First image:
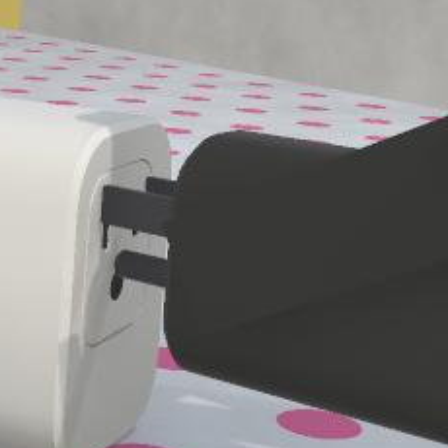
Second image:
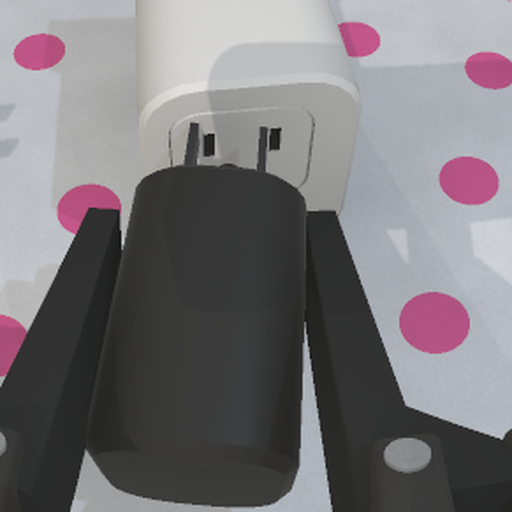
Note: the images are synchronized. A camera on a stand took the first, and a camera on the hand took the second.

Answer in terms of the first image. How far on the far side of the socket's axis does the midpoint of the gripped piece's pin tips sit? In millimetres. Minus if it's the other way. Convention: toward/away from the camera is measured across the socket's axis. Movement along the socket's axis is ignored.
-3.6
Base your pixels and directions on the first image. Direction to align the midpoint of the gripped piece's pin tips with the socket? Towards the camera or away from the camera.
Away
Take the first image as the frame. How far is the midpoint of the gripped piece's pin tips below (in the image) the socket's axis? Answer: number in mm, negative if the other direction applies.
-3.9
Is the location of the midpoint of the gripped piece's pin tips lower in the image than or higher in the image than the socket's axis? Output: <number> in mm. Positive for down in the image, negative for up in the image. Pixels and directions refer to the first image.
-3.9
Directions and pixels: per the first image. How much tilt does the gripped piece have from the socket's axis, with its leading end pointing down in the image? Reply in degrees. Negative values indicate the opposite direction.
-3
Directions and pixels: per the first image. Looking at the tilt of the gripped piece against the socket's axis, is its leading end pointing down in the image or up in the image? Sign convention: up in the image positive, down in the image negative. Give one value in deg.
3
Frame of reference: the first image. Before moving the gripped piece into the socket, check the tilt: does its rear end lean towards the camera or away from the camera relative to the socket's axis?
Towards
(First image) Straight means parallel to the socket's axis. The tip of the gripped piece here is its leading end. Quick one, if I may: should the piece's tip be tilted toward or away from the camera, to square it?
Toward
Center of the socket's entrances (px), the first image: x=119, y=251
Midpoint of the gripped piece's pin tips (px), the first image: x=122, y=228
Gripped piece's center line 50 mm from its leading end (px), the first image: x=405, y=290
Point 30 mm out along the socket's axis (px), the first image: x=290, y=281
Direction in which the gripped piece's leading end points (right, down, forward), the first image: [-0.78, -0.13, 0.61]
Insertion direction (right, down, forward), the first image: [-0.88, -0.11, 0.46]
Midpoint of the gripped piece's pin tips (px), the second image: x=229, y=151
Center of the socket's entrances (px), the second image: x=241, y=158
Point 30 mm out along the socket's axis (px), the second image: x=263, y=290
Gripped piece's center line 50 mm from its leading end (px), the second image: x=202, y=396
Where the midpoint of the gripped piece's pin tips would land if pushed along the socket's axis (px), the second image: x=228, y=145
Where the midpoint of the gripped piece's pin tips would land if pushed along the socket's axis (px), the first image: x=114, y=227
